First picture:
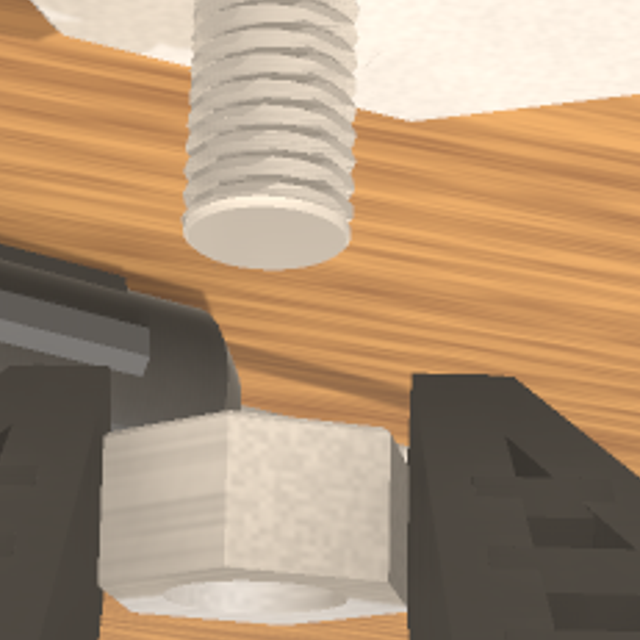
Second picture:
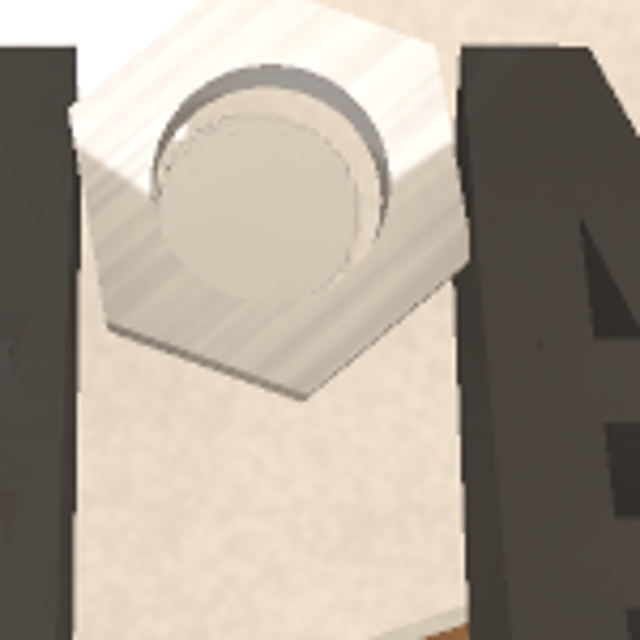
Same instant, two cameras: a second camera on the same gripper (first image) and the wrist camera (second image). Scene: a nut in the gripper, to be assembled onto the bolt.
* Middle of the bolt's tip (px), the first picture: (266, 239)
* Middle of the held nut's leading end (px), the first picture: (258, 448)
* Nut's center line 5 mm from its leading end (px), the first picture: (256, 557)
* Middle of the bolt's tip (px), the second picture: (259, 215)
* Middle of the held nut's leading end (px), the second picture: (266, 200)
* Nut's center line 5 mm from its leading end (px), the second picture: (269, 187)
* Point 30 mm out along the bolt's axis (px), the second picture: (289, 227)
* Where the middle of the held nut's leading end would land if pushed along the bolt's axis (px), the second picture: (258, 198)
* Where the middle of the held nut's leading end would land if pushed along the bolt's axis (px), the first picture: (267, 244)

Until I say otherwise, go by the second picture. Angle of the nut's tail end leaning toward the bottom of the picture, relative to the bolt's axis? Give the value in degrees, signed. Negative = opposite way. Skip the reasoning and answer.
-6

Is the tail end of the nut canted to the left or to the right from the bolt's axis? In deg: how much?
1° left

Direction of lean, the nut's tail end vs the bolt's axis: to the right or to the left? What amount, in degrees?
1° left

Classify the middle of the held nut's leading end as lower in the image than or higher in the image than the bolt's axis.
Higher
